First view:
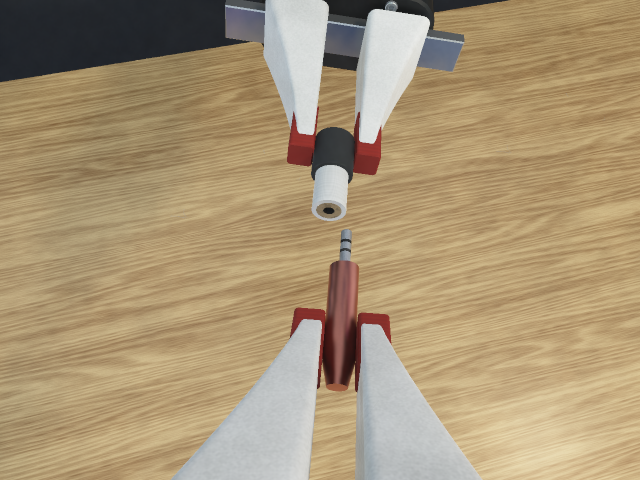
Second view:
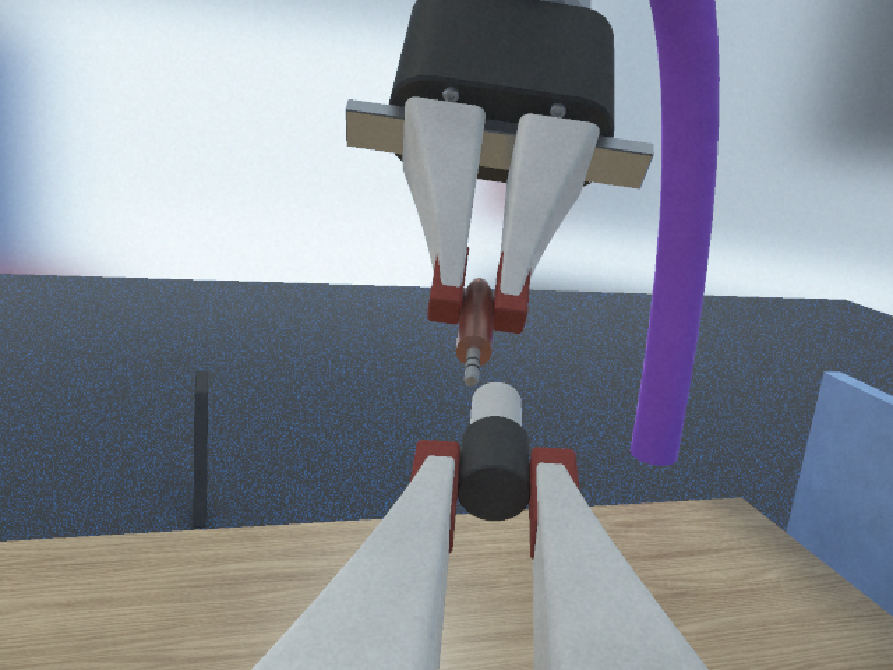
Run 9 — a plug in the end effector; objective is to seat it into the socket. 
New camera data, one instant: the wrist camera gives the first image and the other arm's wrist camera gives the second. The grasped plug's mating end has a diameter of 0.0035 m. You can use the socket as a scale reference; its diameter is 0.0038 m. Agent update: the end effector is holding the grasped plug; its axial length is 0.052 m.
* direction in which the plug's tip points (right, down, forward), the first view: [0.07, -0.82, 0.57]
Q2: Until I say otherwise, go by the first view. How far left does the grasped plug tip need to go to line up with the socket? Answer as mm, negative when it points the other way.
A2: 6.3
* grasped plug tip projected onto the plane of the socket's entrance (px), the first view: (347,212)
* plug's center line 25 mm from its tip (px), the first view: (342,299)
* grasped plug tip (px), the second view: (471,381)
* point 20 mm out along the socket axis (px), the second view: (497,358)
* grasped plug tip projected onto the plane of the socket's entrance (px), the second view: (469,399)
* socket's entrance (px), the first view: (328,210)
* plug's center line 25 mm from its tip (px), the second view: (475,330)
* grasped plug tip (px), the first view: (346,231)
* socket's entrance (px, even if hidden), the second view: (496,402)
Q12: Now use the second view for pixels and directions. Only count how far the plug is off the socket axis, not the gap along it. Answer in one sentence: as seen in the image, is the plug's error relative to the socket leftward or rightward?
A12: Its error is leftward.
